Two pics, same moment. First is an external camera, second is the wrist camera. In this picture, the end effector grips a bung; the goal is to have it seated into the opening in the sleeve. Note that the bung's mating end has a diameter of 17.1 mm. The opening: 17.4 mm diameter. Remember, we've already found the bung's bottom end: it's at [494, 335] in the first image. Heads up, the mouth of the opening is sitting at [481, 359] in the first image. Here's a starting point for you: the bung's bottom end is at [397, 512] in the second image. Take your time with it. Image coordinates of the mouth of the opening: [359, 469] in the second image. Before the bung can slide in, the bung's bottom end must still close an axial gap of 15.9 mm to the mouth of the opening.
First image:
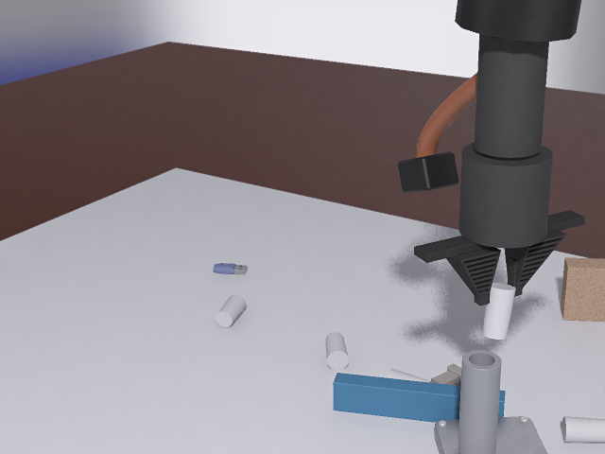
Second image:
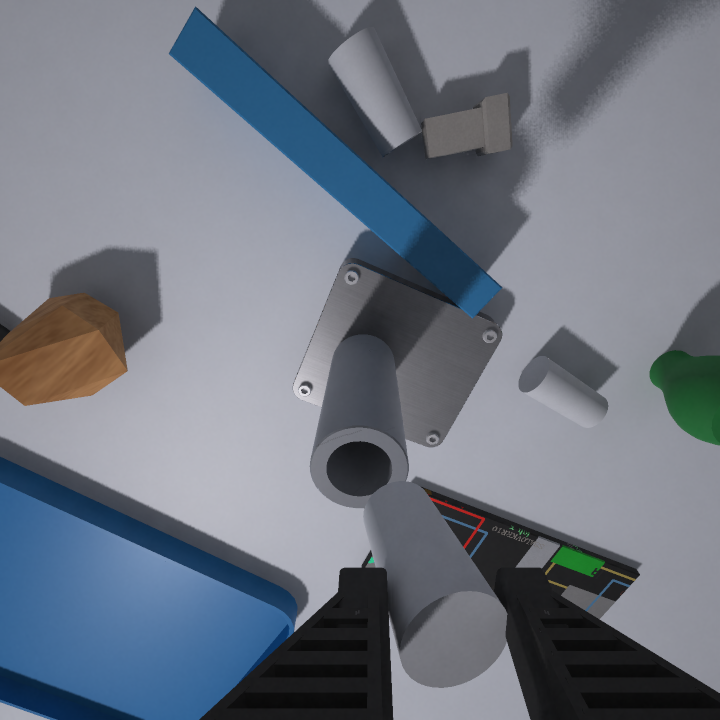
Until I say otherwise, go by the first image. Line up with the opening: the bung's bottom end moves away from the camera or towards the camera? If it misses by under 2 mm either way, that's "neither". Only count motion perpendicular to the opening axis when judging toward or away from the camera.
Towards
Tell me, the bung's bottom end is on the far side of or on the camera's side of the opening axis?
Far side
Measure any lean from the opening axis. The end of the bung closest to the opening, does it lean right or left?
It leans left.
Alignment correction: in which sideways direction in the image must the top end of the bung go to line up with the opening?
Left
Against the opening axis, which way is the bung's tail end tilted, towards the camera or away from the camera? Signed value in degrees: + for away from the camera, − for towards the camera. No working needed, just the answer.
12.9
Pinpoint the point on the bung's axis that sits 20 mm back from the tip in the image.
[498, 306]
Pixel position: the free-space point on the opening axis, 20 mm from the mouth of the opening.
[483, 333]
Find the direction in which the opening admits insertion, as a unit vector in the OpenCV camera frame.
[0.03, 0.92, 0.38]
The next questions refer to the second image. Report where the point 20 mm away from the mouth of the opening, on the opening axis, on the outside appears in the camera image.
[357, 524]
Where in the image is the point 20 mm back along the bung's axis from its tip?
[426, 575]
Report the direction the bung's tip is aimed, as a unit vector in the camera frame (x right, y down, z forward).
[-0.21, -0.24, 0.95]
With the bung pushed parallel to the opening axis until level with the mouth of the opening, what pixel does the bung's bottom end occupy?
[393, 470]
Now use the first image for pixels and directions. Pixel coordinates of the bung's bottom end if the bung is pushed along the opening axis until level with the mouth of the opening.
[493, 356]
